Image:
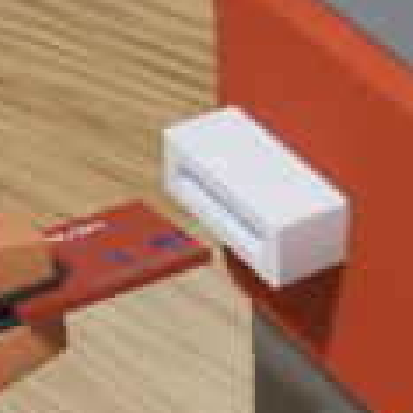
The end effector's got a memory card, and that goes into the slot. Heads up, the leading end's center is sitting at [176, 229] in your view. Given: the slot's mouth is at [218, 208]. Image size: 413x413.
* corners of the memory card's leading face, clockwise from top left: [140, 198], [212, 249], [213, 261], [141, 210]
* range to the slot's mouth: 33.9 cm
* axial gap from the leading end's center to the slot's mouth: 8.8 mm
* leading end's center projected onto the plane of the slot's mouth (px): [222, 212]
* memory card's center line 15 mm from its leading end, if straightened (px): [94, 259]

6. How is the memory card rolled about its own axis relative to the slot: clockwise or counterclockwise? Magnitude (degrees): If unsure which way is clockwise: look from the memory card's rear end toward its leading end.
counterclockwise, 10 degrees

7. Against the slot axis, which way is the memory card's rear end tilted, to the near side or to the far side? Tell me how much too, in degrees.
far side, 1 degree
